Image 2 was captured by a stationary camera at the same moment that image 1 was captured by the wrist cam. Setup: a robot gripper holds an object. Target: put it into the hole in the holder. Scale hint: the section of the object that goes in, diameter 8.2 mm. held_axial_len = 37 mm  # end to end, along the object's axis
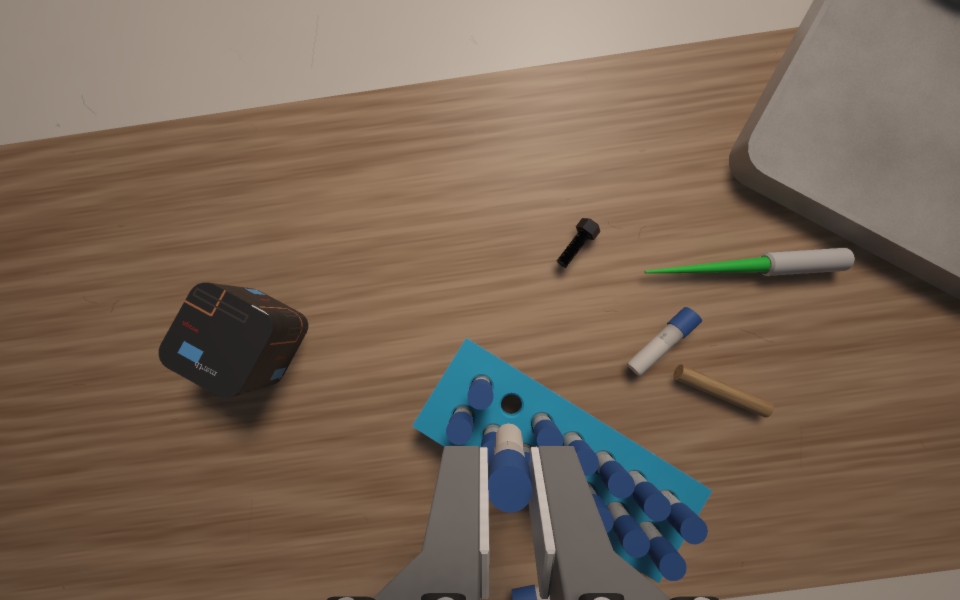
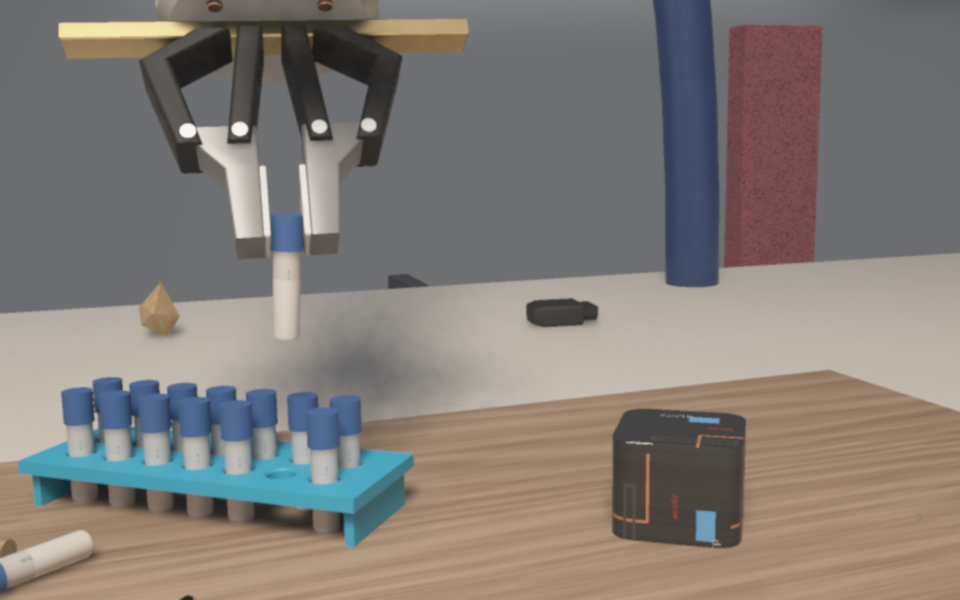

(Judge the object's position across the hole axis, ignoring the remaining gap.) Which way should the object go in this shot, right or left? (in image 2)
It should go left.

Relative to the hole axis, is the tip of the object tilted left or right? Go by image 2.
left

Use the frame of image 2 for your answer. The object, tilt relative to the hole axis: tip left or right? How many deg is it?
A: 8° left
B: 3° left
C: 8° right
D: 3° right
B

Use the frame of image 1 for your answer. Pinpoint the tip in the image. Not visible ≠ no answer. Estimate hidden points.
(508, 435)

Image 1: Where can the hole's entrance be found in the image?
(511, 405)

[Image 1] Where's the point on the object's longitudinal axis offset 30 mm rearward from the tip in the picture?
(509, 475)

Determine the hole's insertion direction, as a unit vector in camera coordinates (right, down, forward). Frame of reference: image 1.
[0.02, 0.05, 1.00]

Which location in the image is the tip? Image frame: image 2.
(286, 337)

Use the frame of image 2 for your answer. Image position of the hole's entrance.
(281, 473)

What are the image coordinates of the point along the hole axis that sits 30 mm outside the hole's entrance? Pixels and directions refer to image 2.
(276, 379)

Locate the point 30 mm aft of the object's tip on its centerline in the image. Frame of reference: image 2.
(287, 239)

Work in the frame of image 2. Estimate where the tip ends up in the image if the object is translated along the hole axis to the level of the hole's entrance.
(292, 472)

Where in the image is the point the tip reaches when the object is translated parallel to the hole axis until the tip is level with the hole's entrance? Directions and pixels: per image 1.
(503, 405)
